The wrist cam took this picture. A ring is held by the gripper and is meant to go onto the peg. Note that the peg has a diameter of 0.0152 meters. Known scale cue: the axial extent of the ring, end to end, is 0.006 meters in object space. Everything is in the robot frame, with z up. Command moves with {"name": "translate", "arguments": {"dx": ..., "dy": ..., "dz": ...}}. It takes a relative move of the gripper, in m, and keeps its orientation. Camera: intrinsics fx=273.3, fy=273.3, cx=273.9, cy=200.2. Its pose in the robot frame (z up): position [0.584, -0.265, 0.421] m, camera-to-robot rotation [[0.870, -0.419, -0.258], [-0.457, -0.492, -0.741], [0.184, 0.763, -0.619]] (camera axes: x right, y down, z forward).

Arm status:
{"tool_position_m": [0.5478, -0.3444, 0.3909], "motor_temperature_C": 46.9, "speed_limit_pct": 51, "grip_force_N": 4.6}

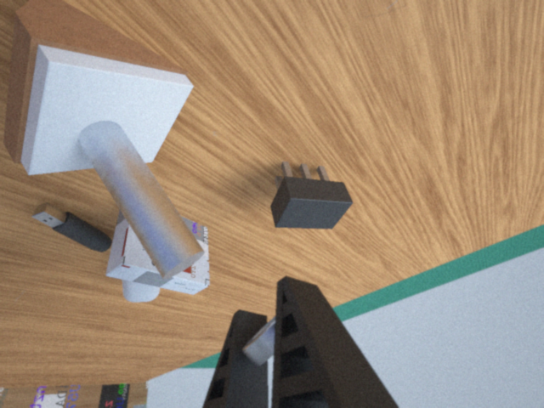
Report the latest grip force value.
4.6 N

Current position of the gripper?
[0.5478, -0.3444, 0.3909]

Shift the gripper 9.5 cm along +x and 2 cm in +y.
{"name": "translate", "arguments": {"dx": 0.0950, "dy": 0.0200, "dz": 0.0000}}
